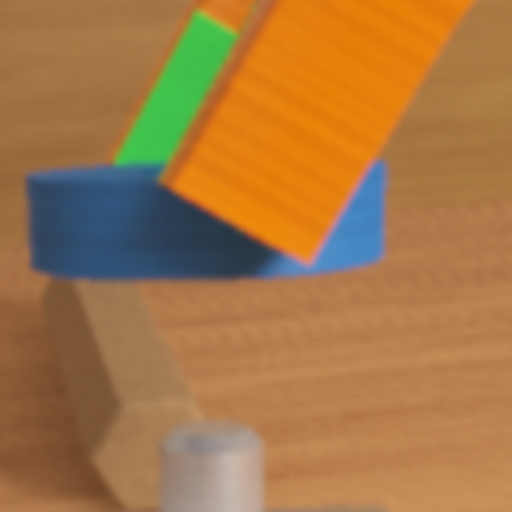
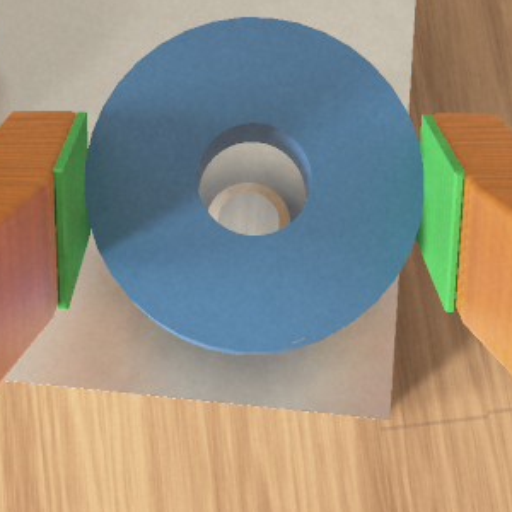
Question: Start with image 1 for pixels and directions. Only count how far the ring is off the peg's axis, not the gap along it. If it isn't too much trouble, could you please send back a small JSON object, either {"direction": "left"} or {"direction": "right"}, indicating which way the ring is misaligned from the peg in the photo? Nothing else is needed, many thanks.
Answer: {"direction": "left"}
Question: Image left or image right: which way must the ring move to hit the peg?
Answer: Image right
